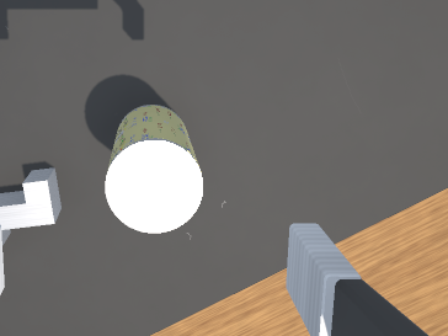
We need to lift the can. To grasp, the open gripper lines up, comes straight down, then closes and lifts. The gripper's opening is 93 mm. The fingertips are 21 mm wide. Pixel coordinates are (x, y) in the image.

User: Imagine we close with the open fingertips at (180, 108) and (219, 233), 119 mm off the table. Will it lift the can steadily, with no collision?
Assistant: No
